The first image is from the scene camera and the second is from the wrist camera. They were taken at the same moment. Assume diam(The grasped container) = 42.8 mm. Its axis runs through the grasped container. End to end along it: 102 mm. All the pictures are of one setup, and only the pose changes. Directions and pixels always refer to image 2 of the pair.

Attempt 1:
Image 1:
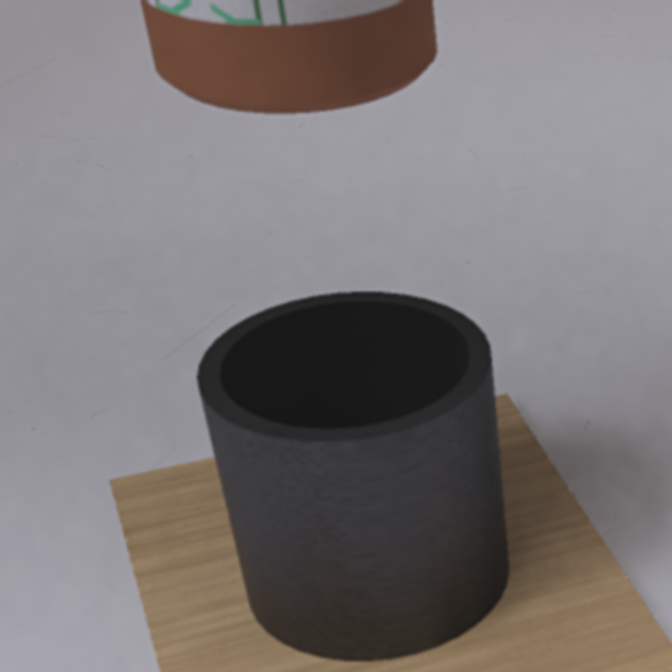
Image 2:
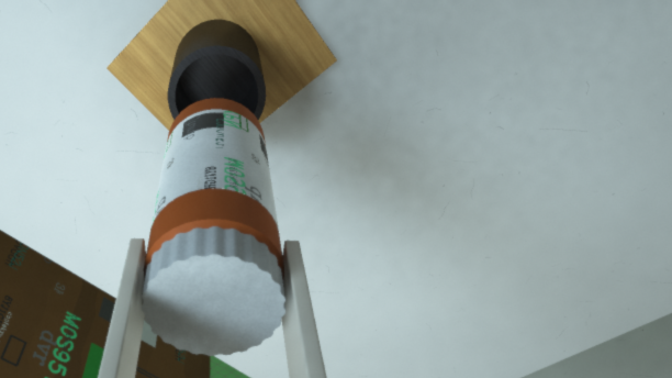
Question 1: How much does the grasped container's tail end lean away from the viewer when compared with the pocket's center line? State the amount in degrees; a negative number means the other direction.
0.0
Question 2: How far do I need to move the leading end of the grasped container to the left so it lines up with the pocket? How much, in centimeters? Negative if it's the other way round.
0.0
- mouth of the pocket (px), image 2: (216, 98)
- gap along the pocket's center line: 5.3 cm

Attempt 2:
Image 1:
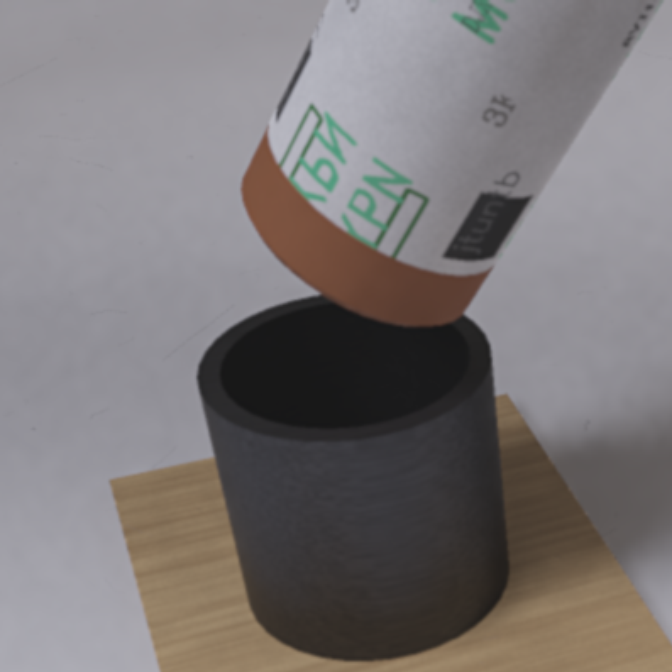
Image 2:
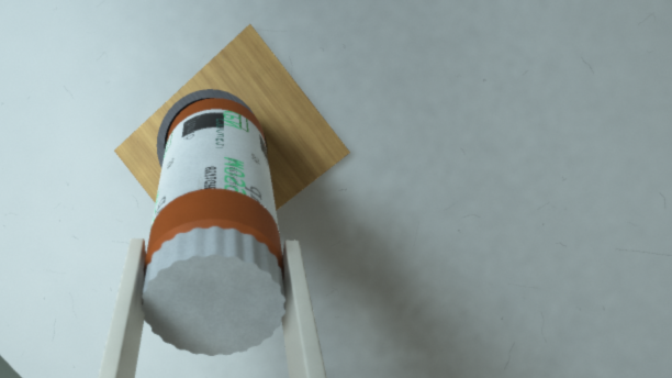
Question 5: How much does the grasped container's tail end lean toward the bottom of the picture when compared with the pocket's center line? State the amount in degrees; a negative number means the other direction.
31.5
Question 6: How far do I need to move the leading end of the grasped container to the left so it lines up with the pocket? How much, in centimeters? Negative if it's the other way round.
0.7
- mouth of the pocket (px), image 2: (208, 145)
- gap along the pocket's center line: 1.9 cm

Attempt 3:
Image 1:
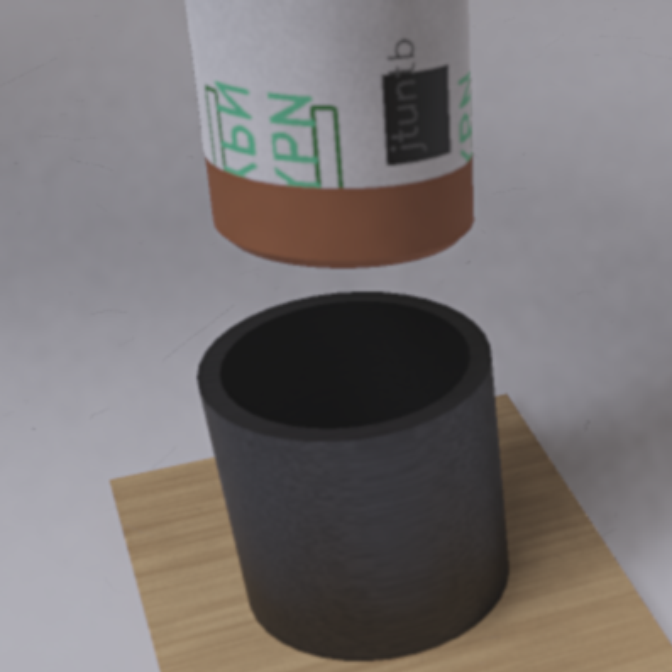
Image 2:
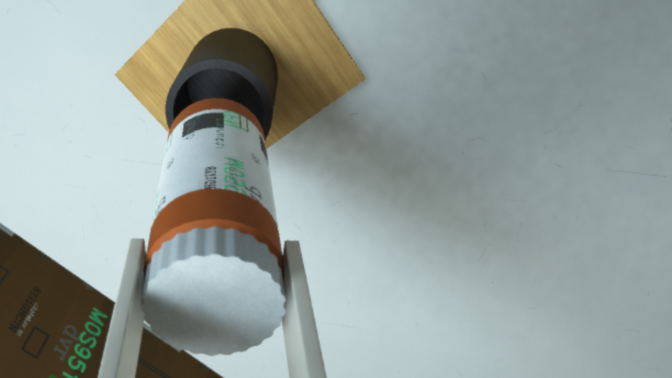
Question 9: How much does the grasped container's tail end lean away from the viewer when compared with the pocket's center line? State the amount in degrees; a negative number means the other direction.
-2.7
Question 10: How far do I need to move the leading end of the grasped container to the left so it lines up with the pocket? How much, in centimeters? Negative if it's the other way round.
0.3
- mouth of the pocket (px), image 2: (217, 115)
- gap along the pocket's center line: 2.5 cm

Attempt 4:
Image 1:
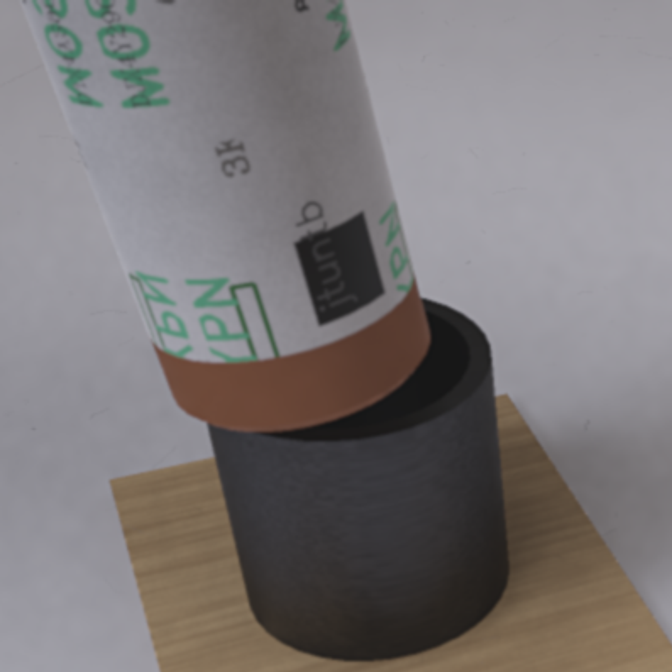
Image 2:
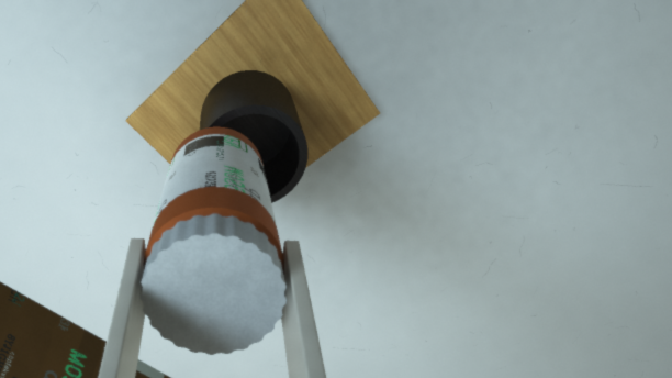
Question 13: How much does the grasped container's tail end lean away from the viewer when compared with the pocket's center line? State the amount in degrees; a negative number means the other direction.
-7.9
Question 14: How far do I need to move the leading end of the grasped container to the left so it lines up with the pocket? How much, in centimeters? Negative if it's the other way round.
-1.7
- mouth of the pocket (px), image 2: (252, 160)
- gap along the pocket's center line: 0.8 cm

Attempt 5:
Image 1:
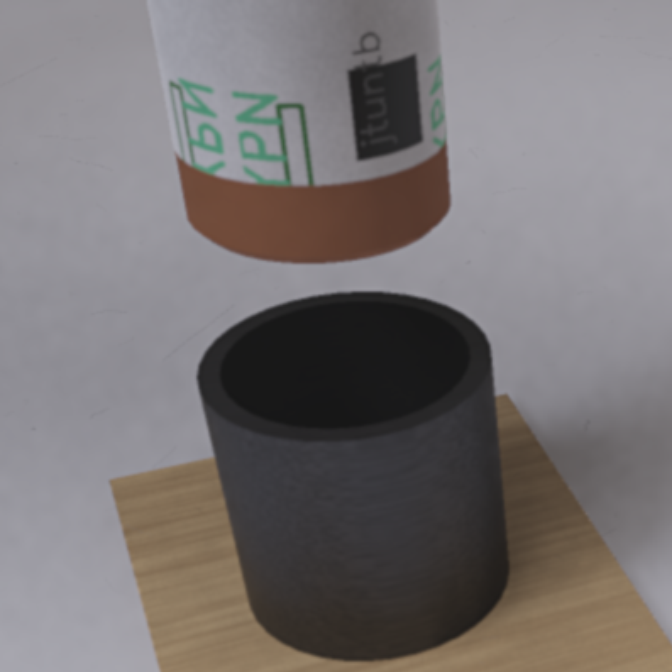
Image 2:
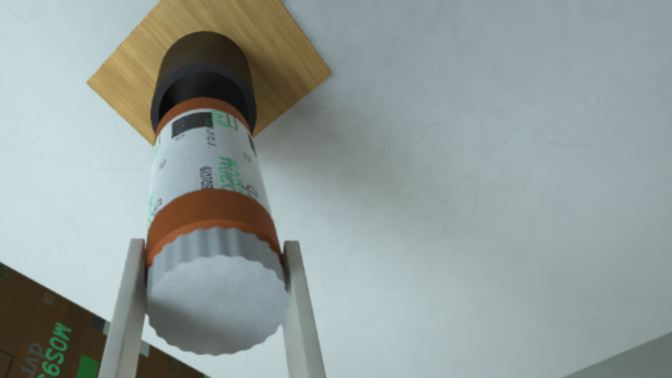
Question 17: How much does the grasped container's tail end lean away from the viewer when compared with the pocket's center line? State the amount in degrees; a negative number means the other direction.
-0.1
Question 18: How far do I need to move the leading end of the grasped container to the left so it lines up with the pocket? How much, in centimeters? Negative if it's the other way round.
0.0
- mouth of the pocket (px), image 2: (203, 117)
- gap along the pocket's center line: 2.8 cm

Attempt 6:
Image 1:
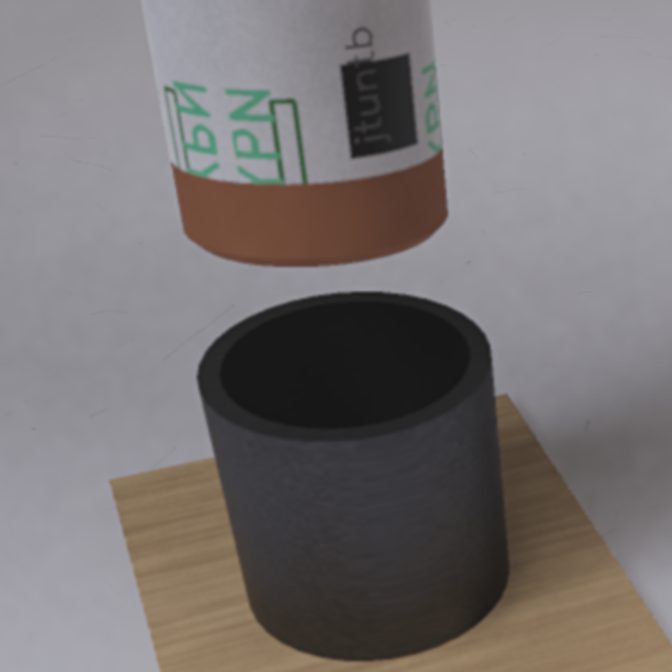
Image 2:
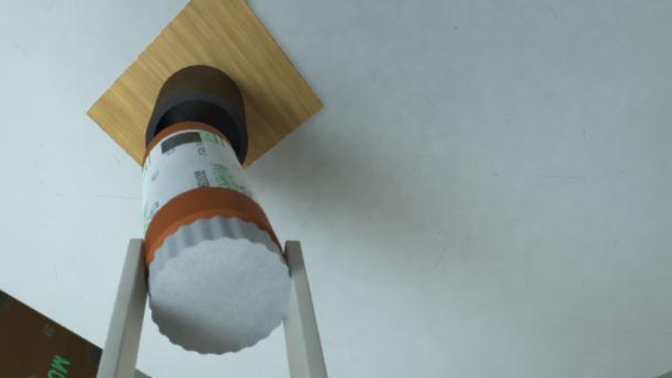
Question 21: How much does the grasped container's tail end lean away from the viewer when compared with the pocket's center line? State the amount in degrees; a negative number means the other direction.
-4.4
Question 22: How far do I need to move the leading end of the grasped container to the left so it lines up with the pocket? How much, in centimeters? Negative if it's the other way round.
-0.2
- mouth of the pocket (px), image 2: (196, 144)
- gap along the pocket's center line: 2.7 cm
